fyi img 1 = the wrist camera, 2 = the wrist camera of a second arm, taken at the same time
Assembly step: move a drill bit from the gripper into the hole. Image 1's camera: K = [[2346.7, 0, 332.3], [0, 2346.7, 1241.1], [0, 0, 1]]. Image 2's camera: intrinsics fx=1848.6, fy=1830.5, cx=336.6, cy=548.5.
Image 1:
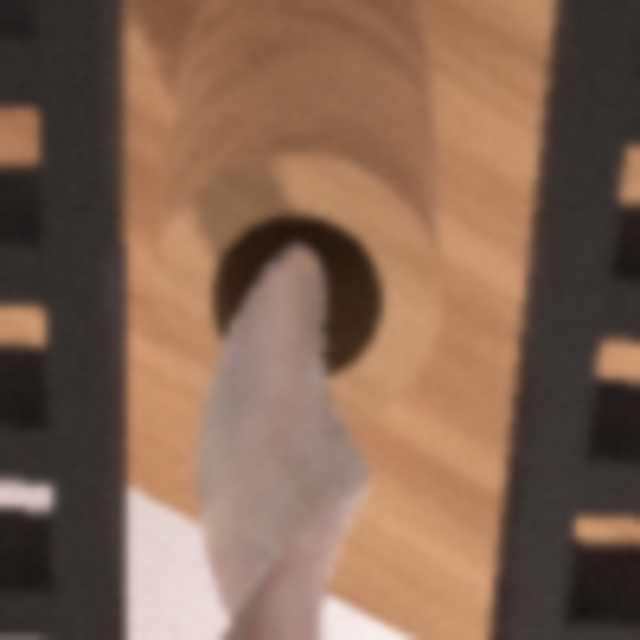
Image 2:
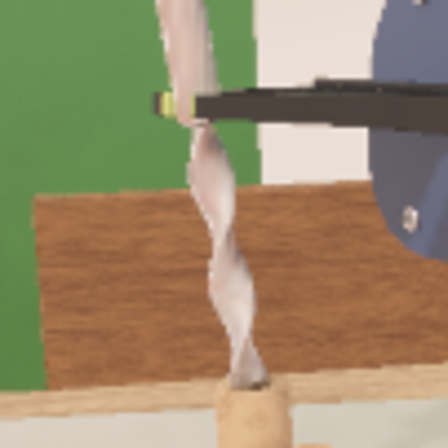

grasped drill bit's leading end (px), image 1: (284, 319)
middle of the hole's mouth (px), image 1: (297, 300)
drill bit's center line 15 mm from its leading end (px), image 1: (283, 526)
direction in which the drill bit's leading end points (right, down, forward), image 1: [-0.01, -0.84, 0.54]
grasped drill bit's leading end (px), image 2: (247, 381)
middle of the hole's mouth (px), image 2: (252, 385)
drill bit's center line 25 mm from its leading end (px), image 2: (225, 252)
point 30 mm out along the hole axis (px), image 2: (245, 224)
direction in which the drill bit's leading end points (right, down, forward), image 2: [0.15, 0.90, 0.41]
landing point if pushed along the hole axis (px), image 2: (248, 385)
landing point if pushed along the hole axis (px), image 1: (284, 311)

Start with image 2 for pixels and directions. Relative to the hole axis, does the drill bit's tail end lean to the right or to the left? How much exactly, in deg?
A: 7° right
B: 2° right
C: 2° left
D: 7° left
D

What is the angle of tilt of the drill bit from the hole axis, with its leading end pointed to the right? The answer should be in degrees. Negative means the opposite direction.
7

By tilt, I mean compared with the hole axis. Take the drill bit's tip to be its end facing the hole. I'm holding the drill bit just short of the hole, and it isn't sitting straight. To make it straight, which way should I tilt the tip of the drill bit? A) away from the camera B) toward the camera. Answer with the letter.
B

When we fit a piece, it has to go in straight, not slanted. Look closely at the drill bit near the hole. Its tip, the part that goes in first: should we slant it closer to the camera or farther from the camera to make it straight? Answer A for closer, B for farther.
A
